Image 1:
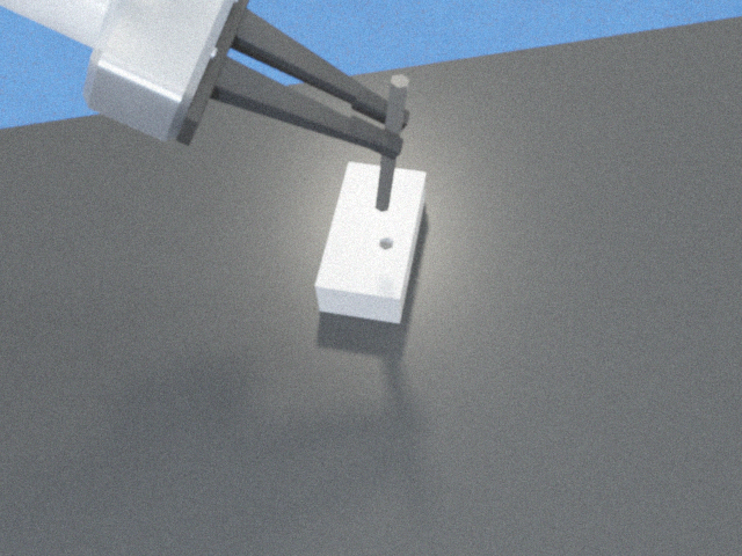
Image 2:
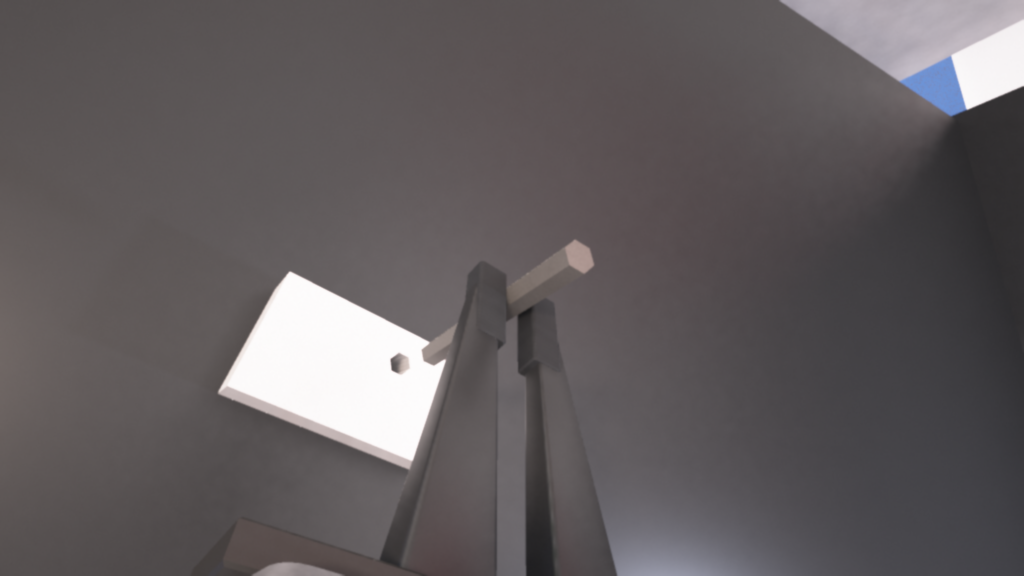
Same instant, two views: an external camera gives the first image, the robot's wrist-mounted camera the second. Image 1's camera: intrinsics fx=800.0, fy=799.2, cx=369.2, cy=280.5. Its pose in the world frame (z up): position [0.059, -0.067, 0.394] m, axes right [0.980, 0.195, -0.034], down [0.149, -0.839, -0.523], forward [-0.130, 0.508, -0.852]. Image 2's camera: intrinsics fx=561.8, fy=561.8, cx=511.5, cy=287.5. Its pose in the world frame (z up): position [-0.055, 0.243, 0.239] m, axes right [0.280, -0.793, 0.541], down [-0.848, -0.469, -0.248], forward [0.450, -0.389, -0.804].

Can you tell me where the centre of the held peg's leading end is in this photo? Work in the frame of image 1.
(382, 206)

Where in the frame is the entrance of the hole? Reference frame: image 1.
(386, 243)

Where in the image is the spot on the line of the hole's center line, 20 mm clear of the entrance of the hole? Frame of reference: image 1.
(385, 222)

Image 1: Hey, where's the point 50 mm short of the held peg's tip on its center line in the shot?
(391, 138)

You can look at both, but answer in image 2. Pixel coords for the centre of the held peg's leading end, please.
(431, 354)

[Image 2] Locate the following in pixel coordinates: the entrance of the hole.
(400, 363)

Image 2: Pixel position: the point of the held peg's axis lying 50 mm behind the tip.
(503, 307)

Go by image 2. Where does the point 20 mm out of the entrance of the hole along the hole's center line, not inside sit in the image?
(420, 356)

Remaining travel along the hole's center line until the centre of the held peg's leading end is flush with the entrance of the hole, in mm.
32 mm

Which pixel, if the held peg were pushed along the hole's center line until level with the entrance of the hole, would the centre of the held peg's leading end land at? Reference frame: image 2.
(396, 366)

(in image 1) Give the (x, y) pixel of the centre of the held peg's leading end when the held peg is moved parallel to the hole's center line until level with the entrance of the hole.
(383, 241)

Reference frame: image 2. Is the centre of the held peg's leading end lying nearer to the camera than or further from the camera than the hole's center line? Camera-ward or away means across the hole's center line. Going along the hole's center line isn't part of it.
Nearer

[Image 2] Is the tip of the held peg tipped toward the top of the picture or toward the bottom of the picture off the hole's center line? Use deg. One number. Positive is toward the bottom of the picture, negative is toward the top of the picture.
+6.6

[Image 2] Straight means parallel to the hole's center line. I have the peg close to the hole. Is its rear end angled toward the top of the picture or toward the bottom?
Top

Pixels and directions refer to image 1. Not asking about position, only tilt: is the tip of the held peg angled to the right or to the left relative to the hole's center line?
Left

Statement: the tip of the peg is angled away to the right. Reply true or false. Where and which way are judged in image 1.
false

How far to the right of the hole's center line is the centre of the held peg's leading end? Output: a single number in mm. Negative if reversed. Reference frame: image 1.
-2

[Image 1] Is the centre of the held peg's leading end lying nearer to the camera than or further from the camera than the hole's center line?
Further

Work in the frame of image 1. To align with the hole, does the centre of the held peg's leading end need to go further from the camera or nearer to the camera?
Nearer
